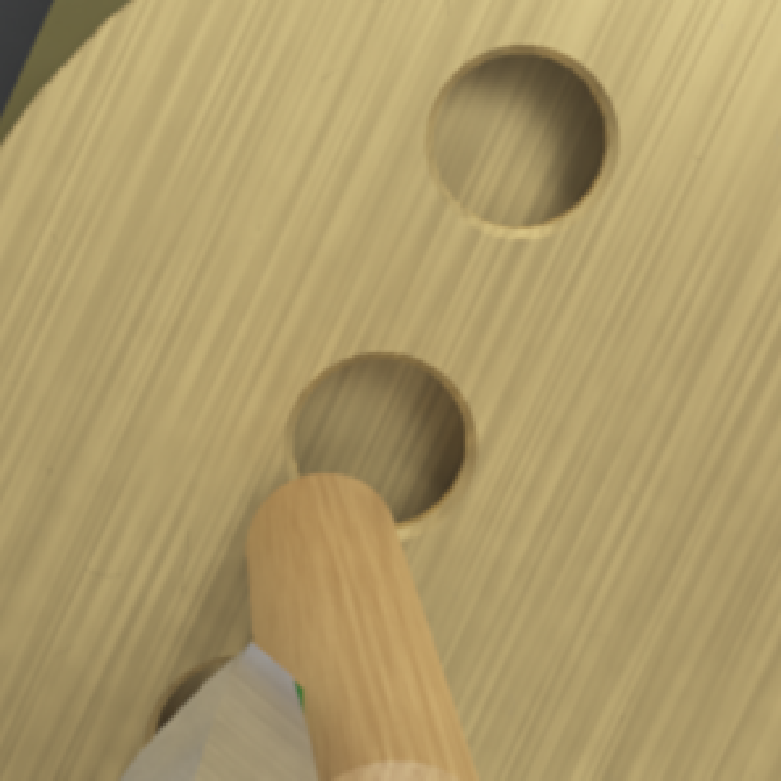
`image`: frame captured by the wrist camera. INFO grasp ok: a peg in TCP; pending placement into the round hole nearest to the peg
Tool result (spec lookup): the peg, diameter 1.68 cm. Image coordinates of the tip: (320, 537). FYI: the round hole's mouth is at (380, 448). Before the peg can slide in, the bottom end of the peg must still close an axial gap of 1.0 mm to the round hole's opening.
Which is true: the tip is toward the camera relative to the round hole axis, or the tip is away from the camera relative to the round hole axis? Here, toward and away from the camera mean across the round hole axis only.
away
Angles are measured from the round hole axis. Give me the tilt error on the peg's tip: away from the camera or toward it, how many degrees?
Toward the camera, 5°
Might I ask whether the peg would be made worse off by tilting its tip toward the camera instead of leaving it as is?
Yes
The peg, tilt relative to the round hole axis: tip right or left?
left
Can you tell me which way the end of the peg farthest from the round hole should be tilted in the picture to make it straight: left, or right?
Left
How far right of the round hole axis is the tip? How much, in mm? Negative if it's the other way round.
-7.7
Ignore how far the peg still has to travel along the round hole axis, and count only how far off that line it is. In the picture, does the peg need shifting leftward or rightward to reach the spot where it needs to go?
It needs shifting rightward.
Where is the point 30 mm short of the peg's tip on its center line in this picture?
(353, 698)
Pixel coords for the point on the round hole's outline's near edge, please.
(373, 361)
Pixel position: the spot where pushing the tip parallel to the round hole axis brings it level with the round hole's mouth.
(320, 534)
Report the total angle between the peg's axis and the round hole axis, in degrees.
7°
